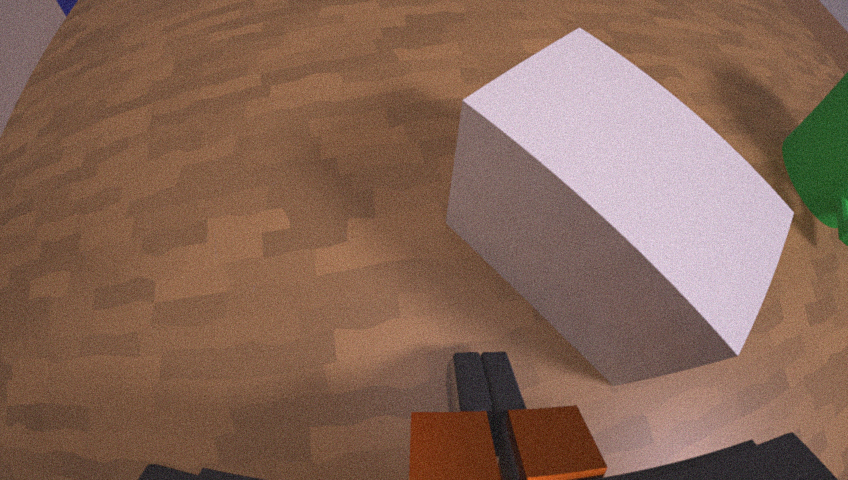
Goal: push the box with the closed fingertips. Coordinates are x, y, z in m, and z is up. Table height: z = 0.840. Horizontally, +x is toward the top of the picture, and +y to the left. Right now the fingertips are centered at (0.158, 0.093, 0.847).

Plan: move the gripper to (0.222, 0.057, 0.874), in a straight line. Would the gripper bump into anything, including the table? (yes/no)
yes

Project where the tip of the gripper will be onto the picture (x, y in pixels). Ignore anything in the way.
(582, 165)
